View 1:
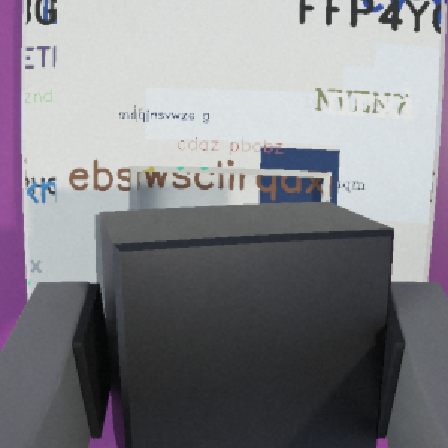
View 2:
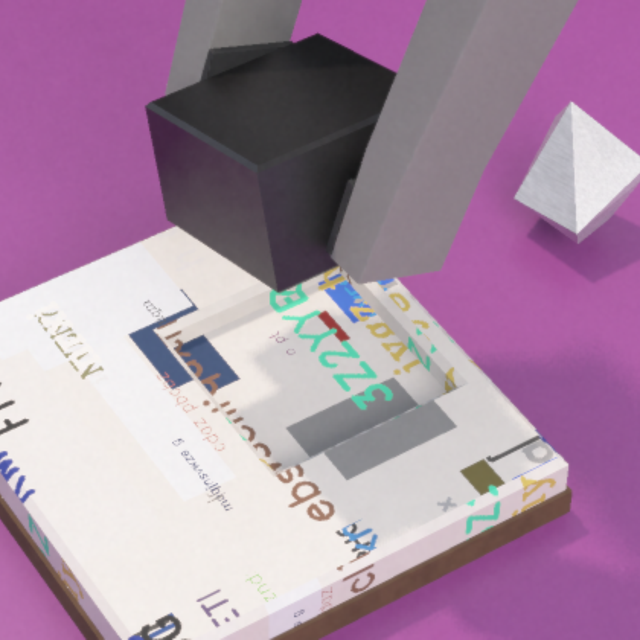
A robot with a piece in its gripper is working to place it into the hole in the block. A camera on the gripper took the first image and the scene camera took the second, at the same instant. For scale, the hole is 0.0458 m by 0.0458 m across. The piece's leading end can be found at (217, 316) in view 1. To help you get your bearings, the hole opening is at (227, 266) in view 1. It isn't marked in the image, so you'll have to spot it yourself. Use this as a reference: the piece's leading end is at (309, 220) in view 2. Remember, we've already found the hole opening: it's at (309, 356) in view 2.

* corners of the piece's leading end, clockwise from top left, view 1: (104, 215), (321, 205), (313, 400), (117, 423)
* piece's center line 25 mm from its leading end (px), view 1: (256, 366)
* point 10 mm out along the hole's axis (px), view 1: (224, 276)
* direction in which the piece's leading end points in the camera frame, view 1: [-0.27, -0.31, 0.91]
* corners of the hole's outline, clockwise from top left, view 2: (163, 331), (340, 252), (457, 381), (275, 468)
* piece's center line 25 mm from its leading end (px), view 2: (291, 111)
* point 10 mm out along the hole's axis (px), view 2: (310, 324)
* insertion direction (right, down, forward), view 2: [0.00, 0.70, 0.71]
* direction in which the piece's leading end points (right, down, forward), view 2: [0.15, 0.86, 0.49]
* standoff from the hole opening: 40.4 mm
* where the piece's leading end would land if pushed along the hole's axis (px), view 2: (307, 354)
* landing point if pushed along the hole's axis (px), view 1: (229, 266)

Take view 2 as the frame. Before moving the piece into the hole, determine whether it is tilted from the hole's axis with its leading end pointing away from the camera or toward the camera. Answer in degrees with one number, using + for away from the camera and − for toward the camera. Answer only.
-16

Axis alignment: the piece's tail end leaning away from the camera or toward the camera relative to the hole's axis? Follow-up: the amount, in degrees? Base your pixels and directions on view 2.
away, 16 deg

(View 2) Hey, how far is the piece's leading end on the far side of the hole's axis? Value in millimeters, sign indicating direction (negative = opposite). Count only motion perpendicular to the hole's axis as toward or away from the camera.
+0.5

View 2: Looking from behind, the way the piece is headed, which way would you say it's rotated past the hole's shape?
Counterclockwise.

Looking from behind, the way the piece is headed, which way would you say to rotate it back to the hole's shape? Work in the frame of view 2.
Clockwise.

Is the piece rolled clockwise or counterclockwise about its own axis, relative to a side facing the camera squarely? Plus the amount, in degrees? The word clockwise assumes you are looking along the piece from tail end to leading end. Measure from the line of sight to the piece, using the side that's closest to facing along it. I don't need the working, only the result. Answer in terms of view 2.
counterclockwise, 29 deg

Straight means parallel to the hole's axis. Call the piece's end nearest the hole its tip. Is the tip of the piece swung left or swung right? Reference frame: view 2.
It's swung right.

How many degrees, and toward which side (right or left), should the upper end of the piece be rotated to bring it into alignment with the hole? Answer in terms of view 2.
9° to the right
